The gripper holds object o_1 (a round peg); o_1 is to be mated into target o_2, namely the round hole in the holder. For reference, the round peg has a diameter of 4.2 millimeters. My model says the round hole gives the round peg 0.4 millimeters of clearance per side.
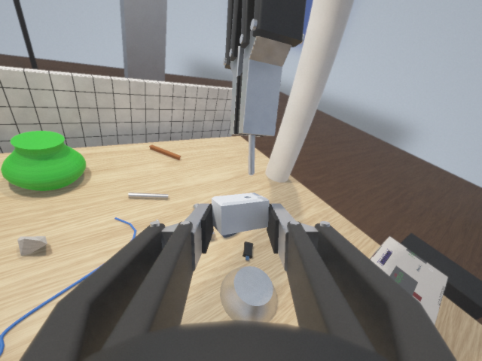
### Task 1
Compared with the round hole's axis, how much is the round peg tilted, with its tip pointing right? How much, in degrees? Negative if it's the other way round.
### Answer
0.0
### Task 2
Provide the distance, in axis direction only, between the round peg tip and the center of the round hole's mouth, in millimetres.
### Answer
16
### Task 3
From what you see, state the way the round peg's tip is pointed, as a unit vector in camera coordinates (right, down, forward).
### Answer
[-0.01, 0.98, 0.17]
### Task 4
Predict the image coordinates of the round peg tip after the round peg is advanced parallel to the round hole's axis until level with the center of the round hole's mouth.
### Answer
[250, 199]
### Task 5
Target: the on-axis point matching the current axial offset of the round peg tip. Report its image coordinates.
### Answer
[248, 174]
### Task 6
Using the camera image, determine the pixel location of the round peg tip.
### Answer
[251, 175]
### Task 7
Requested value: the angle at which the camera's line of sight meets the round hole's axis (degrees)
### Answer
75.5
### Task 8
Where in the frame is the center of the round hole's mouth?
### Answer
[247, 197]
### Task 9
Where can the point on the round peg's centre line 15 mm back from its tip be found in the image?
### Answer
[251, 152]
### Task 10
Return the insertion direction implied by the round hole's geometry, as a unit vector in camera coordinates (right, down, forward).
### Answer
[-0.01, 0.98, 0.17]
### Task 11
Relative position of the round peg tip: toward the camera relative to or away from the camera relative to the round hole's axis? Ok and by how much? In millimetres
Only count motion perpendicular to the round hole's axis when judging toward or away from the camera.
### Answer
Hard to tell from this view: probably between 11 mm toward and 1 mm away. A closer look or another angle would help.
